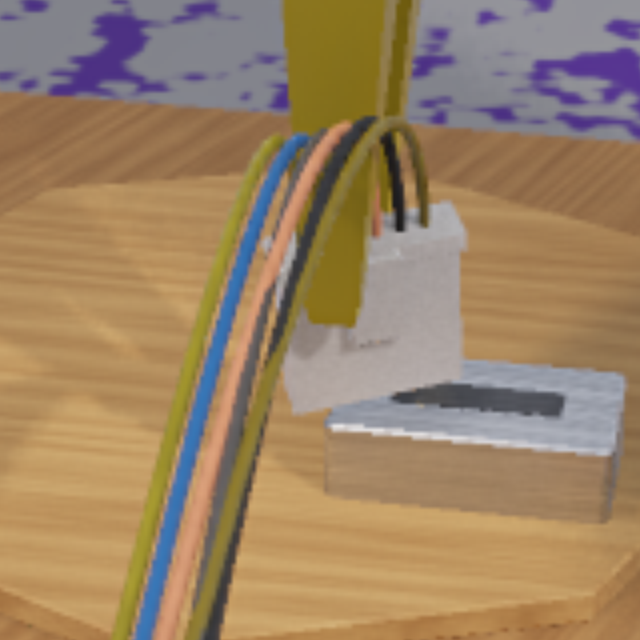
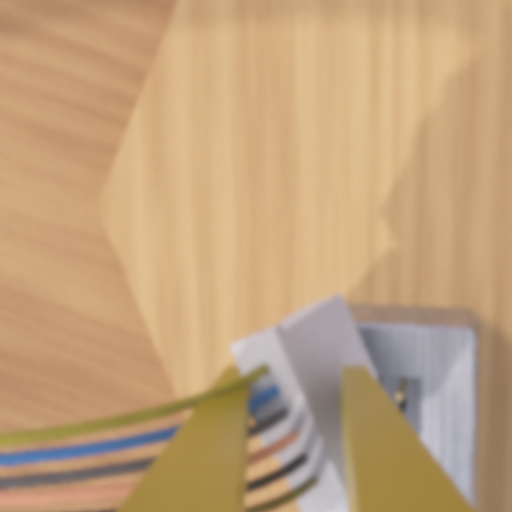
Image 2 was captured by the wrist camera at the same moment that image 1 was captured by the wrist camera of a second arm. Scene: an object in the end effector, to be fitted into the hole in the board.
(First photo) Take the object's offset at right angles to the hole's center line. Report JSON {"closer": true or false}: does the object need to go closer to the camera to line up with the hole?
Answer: {"closer": false}
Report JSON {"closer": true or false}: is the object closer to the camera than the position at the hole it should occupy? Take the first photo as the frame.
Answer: {"closer": true}
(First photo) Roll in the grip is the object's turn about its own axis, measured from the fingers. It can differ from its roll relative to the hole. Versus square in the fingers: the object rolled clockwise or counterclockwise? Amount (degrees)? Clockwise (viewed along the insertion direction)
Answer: 25° counterclockwise
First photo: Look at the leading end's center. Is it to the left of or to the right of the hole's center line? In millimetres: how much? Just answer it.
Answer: 11.1 mm left
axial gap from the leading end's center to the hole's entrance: 3.2 mm
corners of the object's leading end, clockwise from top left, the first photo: (284, 386), (449, 350), (462, 380), (295, 417)
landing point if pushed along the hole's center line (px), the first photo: (373, 410)
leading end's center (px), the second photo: (354, 371)
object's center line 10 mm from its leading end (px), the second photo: (323, 397)
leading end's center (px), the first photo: (373, 383)
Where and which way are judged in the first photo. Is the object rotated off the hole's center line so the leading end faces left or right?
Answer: right
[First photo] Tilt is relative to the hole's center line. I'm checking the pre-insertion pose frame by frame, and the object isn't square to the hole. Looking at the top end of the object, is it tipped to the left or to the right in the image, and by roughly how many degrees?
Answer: To the left, about 3°
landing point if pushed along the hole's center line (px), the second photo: (357, 363)
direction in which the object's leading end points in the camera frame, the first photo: [0.03, 0.74, 0.68]
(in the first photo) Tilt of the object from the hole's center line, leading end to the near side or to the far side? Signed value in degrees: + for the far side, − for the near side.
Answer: 13
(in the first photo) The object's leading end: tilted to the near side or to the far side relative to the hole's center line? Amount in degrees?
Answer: 13° to the far side
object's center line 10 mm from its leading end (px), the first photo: (368, 310)
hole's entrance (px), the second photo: (397, 452)
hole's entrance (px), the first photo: (478, 398)
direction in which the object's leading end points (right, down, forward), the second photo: [0.37, -0.13, 0.92]
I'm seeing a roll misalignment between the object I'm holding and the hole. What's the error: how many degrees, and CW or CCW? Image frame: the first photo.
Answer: 26° CCW
